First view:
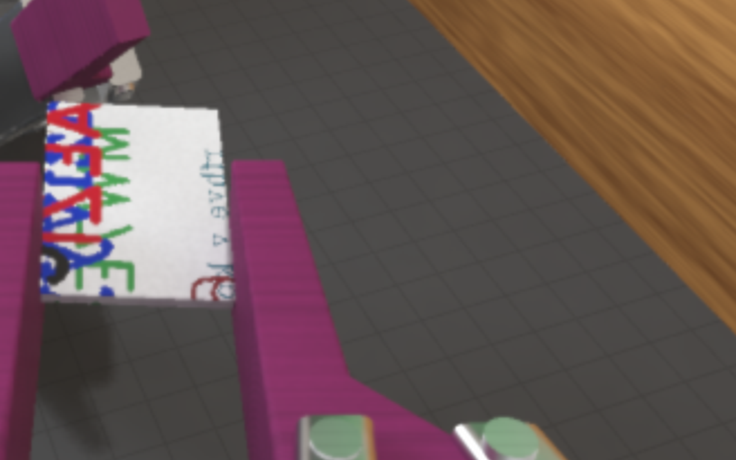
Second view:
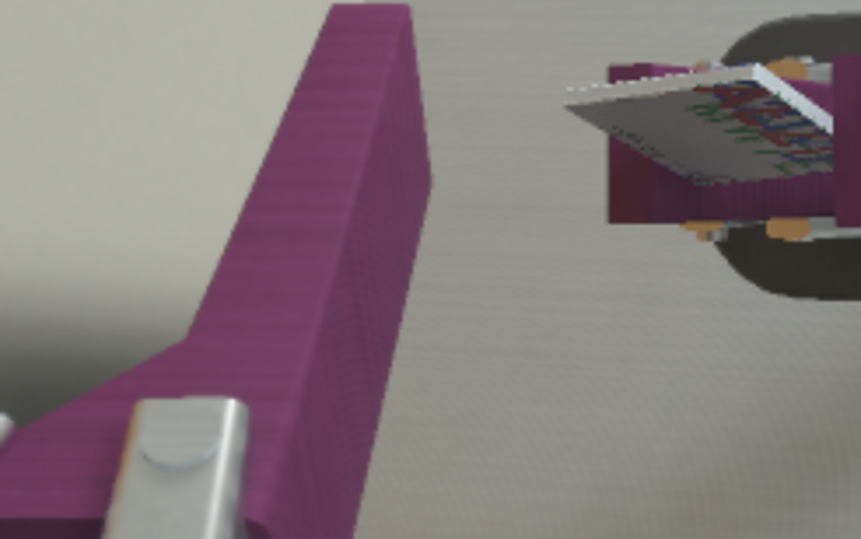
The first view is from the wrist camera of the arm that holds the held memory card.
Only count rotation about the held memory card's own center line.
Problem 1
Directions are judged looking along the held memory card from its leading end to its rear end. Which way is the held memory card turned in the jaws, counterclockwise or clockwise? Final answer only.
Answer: counterclockwise
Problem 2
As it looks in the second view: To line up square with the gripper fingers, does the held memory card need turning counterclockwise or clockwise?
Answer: clockwise
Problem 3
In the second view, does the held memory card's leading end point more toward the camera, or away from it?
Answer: toward
